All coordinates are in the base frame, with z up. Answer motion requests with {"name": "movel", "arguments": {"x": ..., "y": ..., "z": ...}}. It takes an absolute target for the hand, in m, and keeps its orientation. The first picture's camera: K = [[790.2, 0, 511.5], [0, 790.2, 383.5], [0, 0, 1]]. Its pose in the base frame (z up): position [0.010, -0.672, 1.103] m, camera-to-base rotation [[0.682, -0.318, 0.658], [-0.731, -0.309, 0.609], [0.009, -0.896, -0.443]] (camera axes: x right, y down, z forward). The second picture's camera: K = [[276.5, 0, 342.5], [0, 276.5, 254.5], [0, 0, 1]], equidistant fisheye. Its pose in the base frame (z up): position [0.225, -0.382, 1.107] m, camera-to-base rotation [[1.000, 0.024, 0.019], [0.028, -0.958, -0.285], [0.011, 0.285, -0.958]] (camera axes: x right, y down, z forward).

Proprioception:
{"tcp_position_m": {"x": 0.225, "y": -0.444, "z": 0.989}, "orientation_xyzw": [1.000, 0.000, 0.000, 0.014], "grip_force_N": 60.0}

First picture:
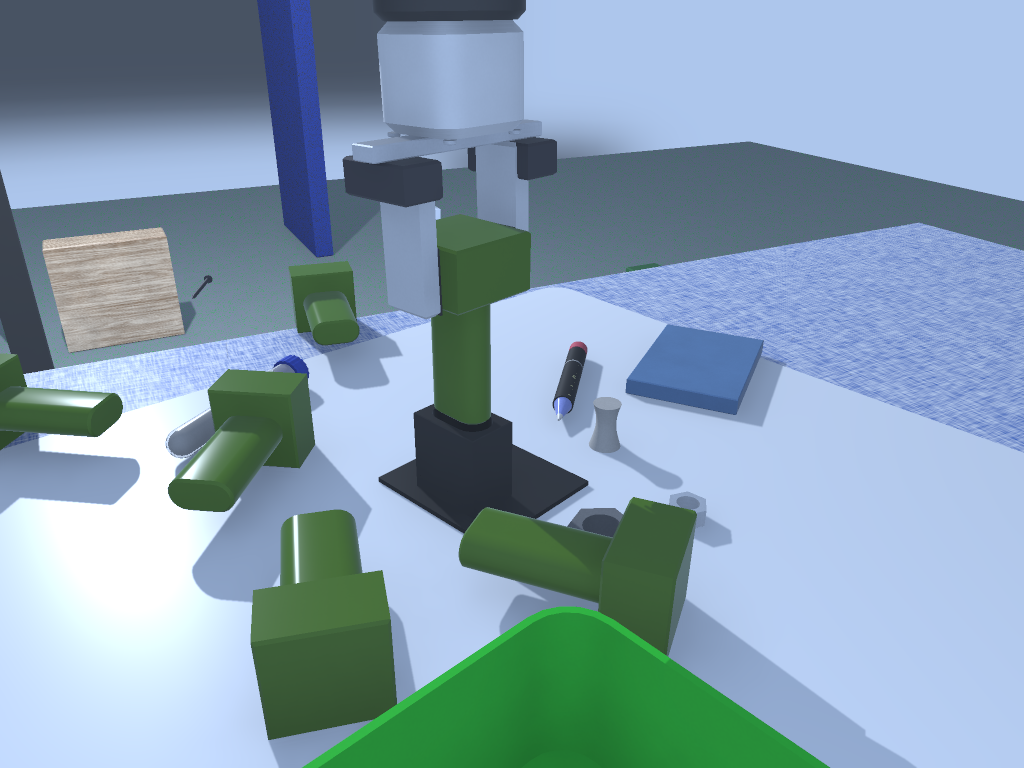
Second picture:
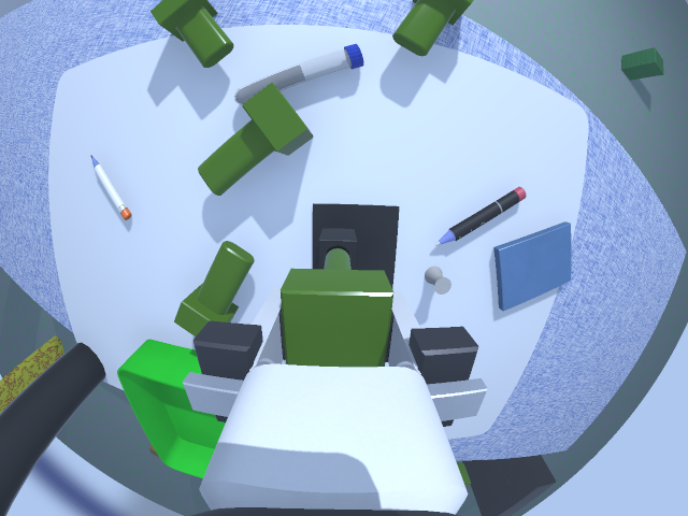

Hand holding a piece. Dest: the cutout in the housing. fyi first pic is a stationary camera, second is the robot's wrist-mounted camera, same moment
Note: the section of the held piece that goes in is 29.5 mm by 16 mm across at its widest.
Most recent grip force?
60.0 N
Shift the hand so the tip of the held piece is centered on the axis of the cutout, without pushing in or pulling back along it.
{"name": "movel", "arguments": {"x": 0.225, "y": -0.444, "z": 0.989}}
